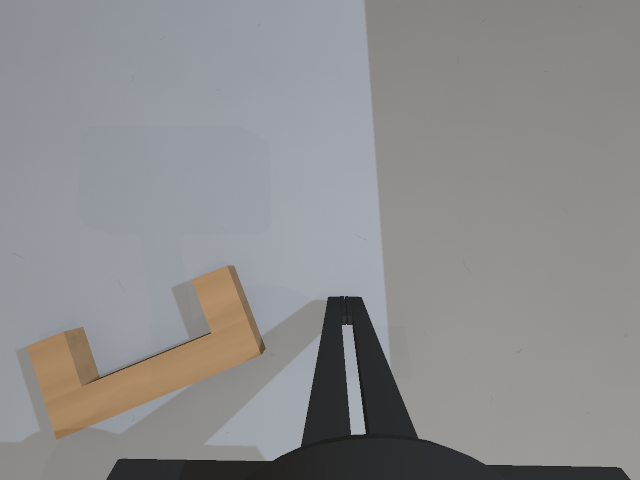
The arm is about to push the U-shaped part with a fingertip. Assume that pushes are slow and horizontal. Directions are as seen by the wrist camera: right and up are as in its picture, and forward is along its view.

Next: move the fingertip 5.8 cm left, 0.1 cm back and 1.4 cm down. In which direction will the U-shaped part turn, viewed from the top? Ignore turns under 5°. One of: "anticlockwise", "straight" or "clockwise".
straight
